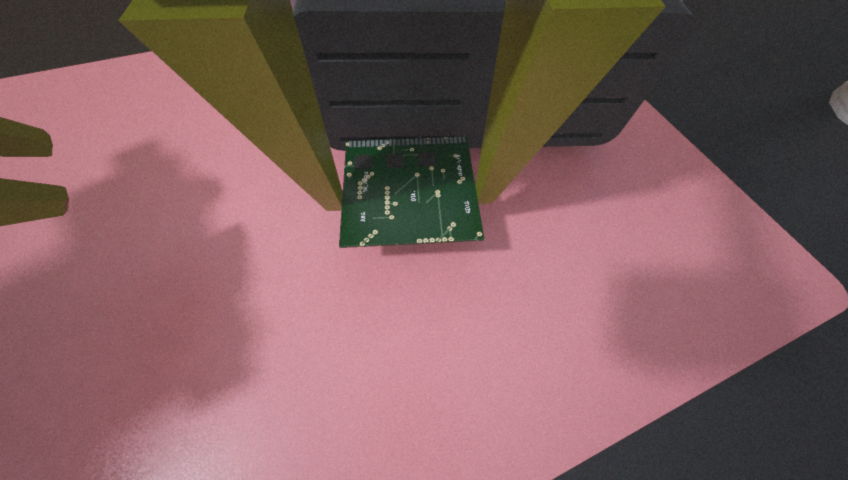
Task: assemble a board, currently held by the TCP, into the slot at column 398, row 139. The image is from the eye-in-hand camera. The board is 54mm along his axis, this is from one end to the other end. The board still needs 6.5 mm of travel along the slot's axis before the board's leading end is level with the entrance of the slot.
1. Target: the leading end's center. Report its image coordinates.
(407, 139)
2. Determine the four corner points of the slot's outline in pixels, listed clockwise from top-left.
(338, 138), (456, 136), (455, 140), (339, 142)
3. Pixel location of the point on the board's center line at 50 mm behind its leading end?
(411, 233)
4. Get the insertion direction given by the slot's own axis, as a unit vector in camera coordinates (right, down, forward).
[-0.06, -0.88, 0.47]
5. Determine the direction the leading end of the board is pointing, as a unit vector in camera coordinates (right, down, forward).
[-0.06, -0.88, 0.47]
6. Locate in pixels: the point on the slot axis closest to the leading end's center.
(398, 149)
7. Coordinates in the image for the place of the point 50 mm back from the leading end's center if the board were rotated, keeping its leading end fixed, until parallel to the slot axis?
(411, 233)
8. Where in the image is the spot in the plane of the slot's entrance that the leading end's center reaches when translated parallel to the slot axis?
(406, 129)
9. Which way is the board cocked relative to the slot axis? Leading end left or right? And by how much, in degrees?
0 degrees
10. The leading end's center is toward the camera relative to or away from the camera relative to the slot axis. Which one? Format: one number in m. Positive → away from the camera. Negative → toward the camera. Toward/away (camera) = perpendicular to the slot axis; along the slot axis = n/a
-0.006
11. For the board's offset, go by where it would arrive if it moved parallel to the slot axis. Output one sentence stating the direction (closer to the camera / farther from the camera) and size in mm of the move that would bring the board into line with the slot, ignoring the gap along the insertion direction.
Move it 6 mm farther from the camera.
